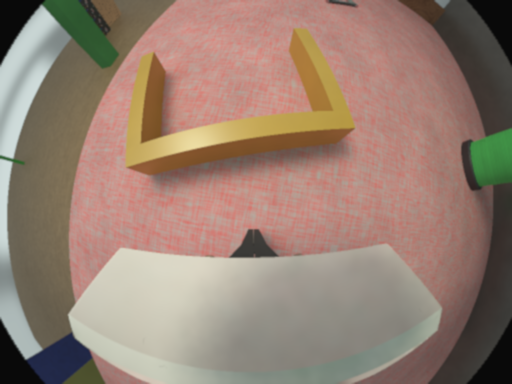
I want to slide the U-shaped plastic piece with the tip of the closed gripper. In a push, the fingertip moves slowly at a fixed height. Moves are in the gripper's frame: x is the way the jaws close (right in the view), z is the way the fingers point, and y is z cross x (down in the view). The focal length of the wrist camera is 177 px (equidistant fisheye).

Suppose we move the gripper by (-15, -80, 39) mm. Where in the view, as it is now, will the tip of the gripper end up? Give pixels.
(232, 112)

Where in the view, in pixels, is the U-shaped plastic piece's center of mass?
(232, 102)

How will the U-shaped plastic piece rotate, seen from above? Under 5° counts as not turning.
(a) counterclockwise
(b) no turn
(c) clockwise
b
